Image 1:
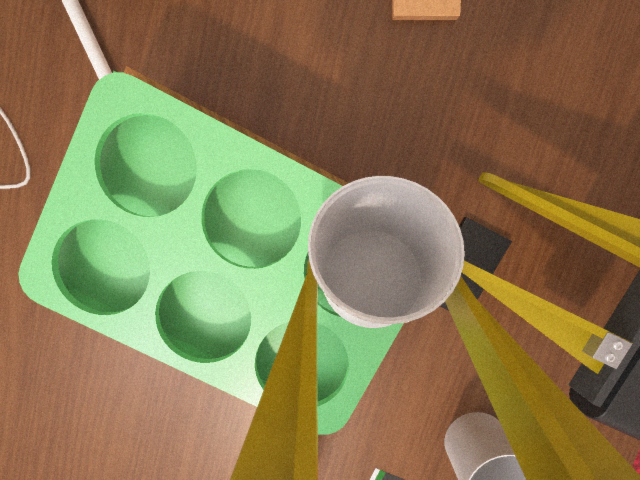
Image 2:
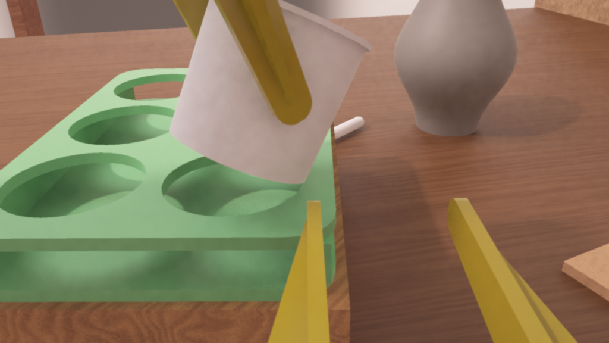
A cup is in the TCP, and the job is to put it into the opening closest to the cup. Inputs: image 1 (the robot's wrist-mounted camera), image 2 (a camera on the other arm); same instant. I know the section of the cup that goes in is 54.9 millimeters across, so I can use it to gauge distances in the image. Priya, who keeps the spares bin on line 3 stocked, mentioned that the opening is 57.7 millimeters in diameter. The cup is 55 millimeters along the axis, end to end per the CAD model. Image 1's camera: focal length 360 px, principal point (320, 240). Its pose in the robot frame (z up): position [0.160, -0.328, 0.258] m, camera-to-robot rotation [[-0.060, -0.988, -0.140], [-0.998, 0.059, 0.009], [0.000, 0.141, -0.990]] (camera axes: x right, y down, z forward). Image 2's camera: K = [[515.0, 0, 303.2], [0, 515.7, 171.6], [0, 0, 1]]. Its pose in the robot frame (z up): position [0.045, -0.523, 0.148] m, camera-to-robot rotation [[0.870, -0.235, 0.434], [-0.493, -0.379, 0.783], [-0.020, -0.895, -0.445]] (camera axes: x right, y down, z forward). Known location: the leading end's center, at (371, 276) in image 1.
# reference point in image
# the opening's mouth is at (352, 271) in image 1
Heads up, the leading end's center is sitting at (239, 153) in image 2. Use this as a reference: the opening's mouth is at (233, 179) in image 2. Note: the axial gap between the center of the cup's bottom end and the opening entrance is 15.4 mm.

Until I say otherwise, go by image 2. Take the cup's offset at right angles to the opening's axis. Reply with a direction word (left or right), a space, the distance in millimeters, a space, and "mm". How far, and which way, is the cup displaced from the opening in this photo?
right 3.3 mm
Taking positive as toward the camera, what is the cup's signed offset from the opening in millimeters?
+8.3 mm
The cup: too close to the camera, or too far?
Too close
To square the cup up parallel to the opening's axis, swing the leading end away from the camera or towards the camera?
away
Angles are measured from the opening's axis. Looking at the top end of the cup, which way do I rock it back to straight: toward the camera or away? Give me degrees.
Toward the camera, 11°
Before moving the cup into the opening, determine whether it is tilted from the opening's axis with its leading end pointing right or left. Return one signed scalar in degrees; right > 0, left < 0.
-25
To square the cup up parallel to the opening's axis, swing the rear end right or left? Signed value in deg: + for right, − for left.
-25
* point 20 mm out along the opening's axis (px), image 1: (356, 279)
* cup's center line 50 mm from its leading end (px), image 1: (383, 248)
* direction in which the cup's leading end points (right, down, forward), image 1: [0.04, 0.33, 0.94]
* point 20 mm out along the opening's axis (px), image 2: (229, 134)
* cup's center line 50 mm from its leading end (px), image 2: (287, 28)
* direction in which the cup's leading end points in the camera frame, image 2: [-0.38, 0.91, 0.19]
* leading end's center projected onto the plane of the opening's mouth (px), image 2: (242, 188)
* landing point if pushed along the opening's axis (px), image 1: (367, 270)
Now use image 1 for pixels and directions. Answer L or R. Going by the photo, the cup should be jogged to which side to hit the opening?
L
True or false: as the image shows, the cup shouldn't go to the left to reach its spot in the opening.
False
